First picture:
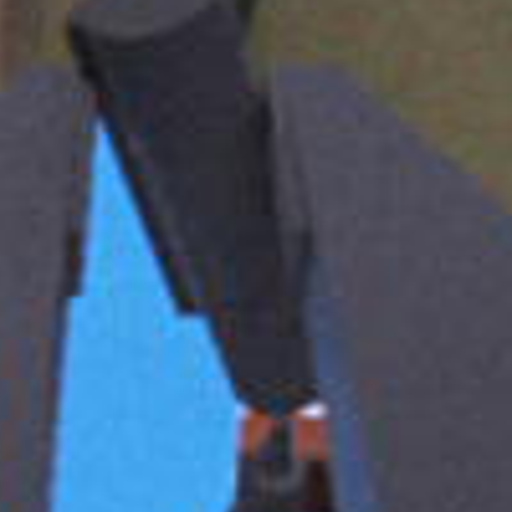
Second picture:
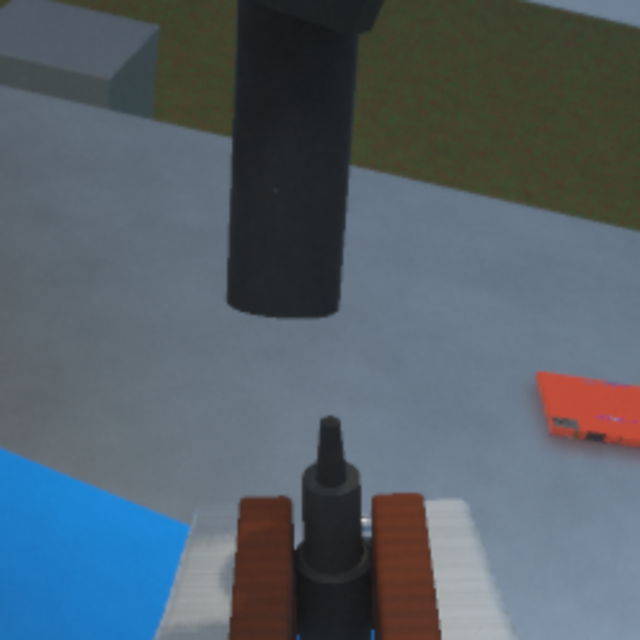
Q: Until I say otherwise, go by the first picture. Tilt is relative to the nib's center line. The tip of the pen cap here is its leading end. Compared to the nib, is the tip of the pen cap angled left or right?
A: Right.
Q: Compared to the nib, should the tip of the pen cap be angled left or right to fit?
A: Left.
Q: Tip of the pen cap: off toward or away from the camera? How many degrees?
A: Toward, 3°
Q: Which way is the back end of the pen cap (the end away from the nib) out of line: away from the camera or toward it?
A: Away from the camera
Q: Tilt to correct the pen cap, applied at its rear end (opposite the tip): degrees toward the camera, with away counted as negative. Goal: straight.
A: 3°
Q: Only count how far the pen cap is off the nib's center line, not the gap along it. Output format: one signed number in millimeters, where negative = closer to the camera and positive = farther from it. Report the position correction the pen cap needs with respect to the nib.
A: 5
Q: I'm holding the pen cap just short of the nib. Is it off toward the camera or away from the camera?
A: It's off toward the camera.
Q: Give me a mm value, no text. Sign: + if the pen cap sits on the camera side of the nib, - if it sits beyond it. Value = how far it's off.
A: 5
